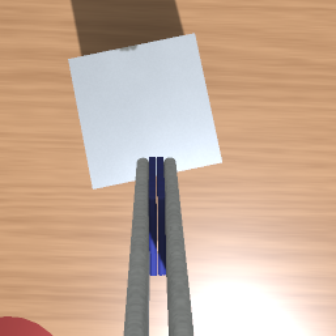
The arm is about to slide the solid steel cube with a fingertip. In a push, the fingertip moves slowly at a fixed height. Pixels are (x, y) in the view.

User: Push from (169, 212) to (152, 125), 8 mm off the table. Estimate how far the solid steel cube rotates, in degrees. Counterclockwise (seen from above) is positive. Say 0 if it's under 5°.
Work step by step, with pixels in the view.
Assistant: In the view, it goes mostly up.
The center of mass is at (145, 102). Projected to the push's height, it's at (146, 98).
The push's line passes through the center of mass.
Pushing up, through the center of mass, slides it with almost no turn.
Answer: 0
